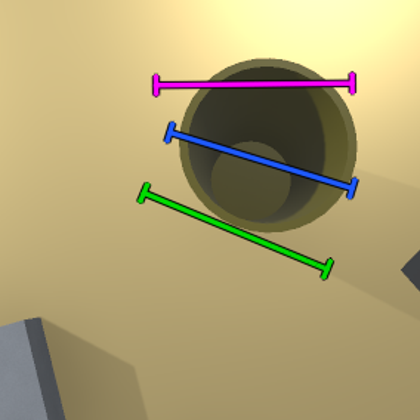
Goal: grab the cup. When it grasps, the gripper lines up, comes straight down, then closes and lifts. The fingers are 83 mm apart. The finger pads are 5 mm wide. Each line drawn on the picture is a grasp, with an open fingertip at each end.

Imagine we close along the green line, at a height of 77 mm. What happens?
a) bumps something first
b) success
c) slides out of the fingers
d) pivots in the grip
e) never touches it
c
